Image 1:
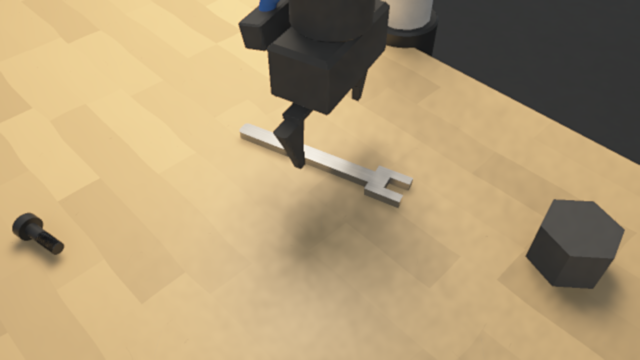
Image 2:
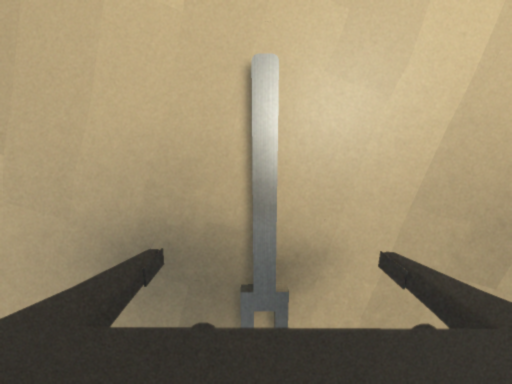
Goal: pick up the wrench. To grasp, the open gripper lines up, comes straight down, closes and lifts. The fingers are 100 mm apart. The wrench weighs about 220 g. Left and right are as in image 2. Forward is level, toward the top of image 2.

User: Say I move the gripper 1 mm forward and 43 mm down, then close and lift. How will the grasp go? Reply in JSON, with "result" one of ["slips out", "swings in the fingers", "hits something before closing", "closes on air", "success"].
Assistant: {"result": "success"}

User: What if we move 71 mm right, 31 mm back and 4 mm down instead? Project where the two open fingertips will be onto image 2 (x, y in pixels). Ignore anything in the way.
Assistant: (312, 308) and (503, 309)
